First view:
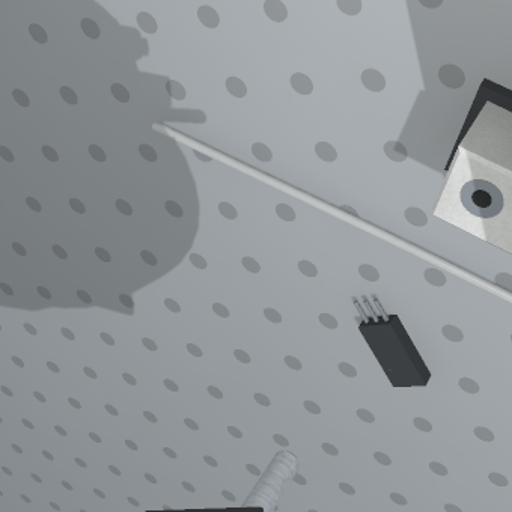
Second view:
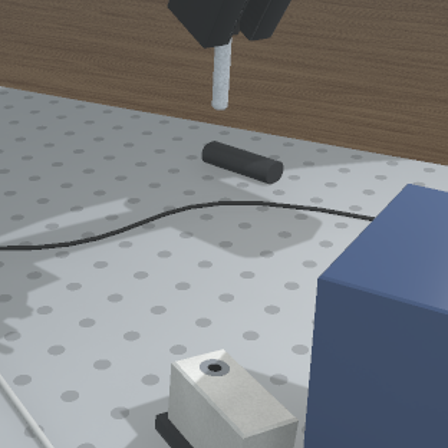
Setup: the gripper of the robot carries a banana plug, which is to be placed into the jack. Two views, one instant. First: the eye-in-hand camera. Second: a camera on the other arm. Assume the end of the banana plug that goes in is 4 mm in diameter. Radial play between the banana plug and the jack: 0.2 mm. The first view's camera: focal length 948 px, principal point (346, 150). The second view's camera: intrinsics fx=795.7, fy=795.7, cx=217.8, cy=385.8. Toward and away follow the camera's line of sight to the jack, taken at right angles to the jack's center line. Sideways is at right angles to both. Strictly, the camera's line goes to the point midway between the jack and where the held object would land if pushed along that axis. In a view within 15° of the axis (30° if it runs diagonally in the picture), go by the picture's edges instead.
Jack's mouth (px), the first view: (481, 198)
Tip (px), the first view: (289, 457)
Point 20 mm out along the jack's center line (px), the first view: (452, 252)
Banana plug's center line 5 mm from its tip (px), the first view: (272, 483)
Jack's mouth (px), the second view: (214, 367)
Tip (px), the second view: (219, 108)
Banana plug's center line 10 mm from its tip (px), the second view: (221, 67)
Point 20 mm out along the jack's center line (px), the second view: (220, 310)
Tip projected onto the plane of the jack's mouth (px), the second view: (197, 358)
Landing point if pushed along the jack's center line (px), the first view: (449, 192)

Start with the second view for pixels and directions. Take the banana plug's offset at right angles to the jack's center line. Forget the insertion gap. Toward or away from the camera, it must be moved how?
Toward the camera

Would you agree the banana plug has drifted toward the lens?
No

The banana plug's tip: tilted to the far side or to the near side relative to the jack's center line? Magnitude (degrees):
Near side, 0.5 deg

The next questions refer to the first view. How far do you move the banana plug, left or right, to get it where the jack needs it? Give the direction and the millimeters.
6.3 mm right

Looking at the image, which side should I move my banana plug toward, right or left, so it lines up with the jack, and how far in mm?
Right, 6.3 mm
